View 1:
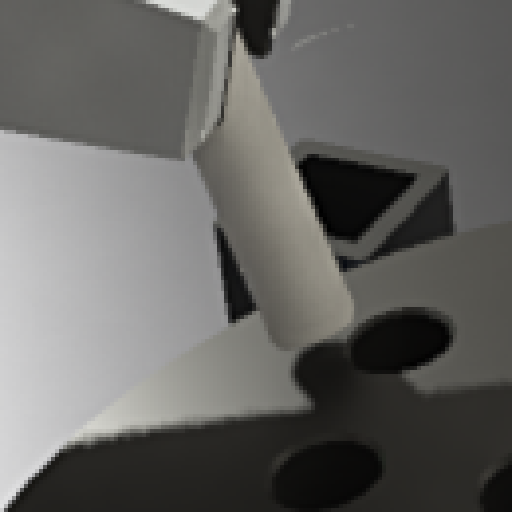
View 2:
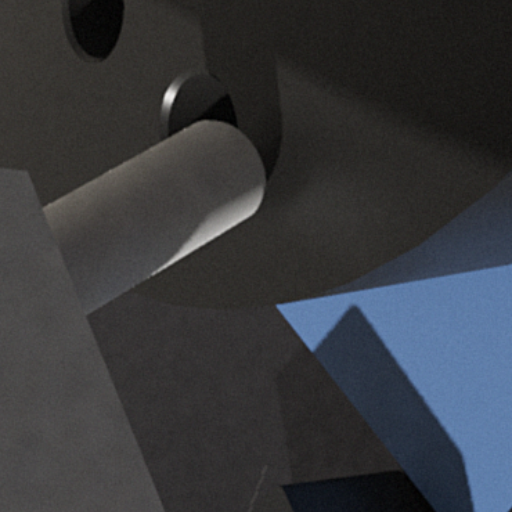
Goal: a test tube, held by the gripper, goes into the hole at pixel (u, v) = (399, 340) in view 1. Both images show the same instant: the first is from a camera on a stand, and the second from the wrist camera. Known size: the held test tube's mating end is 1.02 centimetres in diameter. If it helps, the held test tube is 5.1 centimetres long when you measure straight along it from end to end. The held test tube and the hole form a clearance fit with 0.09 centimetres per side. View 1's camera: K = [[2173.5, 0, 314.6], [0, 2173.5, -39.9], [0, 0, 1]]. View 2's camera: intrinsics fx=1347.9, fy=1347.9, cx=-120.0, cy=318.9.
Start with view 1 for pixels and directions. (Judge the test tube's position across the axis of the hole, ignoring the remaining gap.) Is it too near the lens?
No
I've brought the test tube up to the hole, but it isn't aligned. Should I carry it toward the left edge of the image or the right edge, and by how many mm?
The right edge, 9.0 mm
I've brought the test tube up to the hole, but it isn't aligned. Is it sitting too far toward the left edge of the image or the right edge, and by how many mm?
The left edge, 9.0 mm
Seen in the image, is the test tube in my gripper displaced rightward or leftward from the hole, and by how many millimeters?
Leftward, 9.0 mm
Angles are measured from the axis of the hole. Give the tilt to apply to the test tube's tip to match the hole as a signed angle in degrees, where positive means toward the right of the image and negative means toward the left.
-9°
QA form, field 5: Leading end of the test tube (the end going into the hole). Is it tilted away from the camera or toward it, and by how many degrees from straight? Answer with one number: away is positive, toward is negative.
-17°
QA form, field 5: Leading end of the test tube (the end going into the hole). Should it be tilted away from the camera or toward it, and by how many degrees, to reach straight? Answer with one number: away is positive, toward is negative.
17°
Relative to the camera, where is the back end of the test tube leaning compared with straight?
Away from the camera
